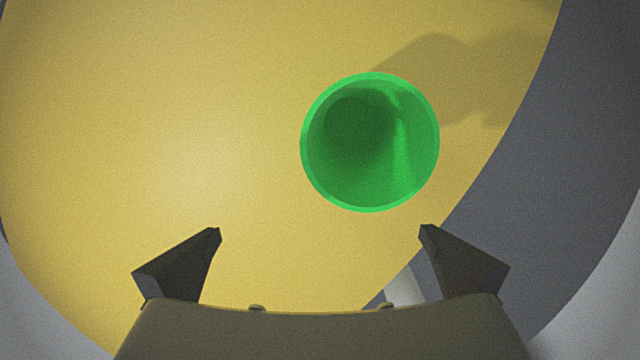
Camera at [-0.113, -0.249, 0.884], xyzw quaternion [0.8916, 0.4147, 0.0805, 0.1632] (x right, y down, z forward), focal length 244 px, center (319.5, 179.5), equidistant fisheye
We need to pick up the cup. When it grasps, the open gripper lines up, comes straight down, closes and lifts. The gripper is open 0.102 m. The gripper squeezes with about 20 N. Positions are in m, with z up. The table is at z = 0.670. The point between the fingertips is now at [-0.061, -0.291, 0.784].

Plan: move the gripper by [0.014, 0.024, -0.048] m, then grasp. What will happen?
It slips out as the fingers close.
